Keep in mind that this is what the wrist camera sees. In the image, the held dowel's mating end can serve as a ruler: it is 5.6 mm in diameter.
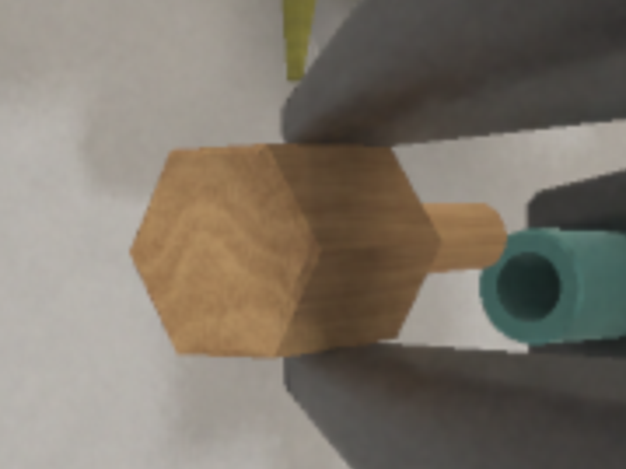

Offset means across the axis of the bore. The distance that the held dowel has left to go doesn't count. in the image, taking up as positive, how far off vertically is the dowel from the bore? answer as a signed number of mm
+4.3 mm
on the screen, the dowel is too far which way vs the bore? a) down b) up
b
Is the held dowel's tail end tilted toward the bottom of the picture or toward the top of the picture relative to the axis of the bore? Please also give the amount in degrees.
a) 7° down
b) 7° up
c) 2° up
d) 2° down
d
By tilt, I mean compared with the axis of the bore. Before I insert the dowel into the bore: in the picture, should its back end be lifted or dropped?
Lifted
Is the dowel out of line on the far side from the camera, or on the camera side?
On the far side from the camera, 2.0 mm.
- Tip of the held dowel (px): [476, 235]
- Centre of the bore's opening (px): [528, 287]
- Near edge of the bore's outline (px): [561, 287]
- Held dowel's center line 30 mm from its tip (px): [265, 249]
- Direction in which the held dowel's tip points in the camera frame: [0.63, -0.03, 0.78]
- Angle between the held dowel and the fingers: 59°
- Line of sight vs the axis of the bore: 26°
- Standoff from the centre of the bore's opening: 5.6 mm
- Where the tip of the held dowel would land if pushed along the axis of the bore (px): [507, 236]
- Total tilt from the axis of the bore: 2°
